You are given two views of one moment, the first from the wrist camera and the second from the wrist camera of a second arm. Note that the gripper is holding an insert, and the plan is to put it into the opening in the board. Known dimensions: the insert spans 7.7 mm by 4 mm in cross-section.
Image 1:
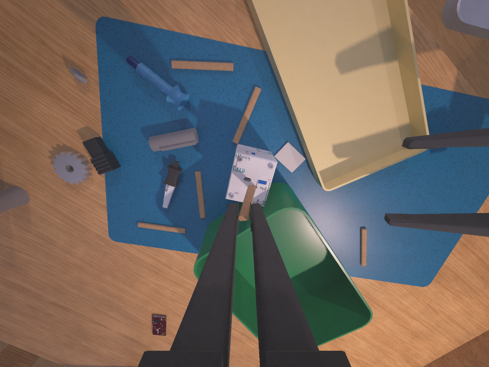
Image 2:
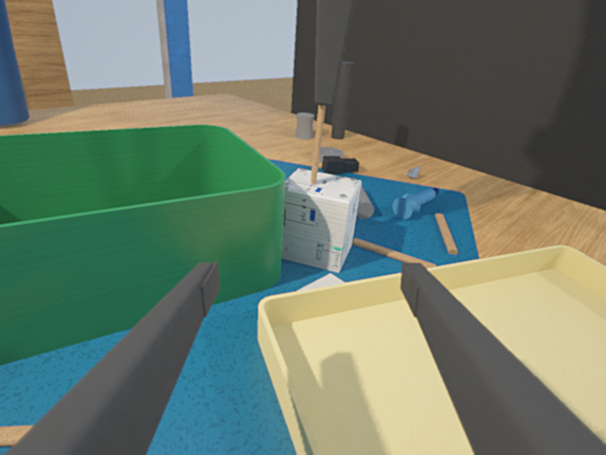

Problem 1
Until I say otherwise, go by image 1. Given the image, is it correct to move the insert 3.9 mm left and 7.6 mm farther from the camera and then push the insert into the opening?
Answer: No. That move goes the wrong way. Swing the insert's back end 7 degrees right, pivoting on its tip. Twist it 21 degrees clockwise, as seen from its back end. Shift the insert 3.9 mm left and 7.6 mm closer to the camera. Then push it straight in.

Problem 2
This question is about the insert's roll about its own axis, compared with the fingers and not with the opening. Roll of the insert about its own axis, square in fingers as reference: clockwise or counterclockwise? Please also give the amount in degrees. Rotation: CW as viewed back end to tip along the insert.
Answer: Hard to tell from this view: somewhere between 0 degrees and 32 degrees counterclockwise. A closer look or another angle would help.
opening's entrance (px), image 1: [247, 179]
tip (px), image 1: [251, 186]
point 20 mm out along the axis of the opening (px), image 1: [247, 186]
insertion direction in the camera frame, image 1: [0.00, -0.34, 0.94]
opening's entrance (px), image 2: [323, 182]
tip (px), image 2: [313, 182]
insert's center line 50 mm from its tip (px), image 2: [321, 109]
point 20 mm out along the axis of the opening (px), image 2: [326, 155]
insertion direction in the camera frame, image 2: [-0.08, 0.88, 0.48]
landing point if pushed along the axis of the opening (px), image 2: [313, 183]
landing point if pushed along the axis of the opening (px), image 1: [251, 186]
